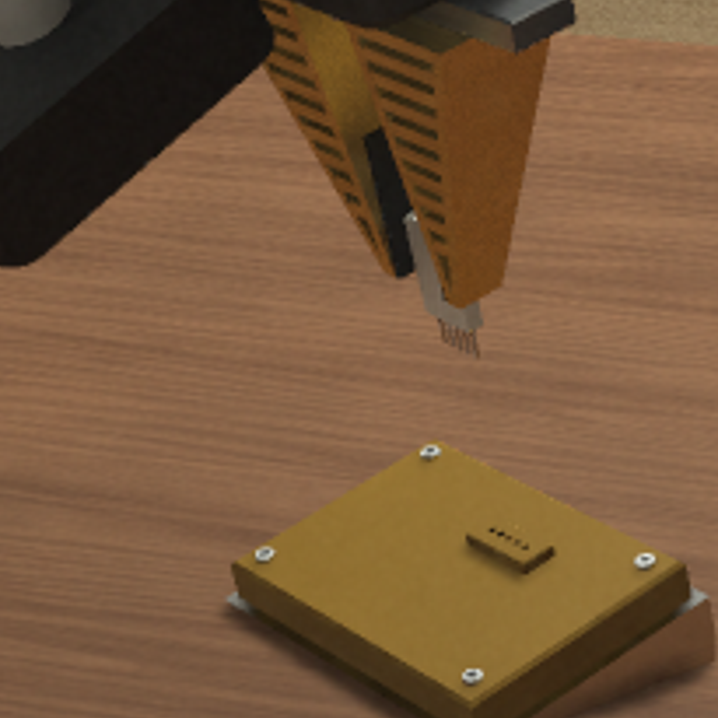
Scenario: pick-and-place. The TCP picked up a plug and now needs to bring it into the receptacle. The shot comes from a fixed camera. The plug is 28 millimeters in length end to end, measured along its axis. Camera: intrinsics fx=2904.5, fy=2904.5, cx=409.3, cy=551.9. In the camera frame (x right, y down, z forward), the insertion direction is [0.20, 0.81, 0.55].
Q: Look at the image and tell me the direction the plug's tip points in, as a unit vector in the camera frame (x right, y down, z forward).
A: [0.20, 0.81, 0.55]

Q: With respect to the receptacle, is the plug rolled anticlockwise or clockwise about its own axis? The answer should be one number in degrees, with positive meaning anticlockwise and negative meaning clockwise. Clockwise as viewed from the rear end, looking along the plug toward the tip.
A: -2

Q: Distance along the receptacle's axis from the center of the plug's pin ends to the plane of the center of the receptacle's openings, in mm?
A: 44.2 mm

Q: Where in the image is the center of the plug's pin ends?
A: (461, 350)

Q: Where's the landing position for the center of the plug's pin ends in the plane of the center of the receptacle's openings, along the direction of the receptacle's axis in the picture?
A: (504, 537)

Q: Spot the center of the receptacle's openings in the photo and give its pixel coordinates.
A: (508, 538)

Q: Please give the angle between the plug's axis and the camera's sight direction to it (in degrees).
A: 60

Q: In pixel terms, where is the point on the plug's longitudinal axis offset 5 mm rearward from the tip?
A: (456, 328)
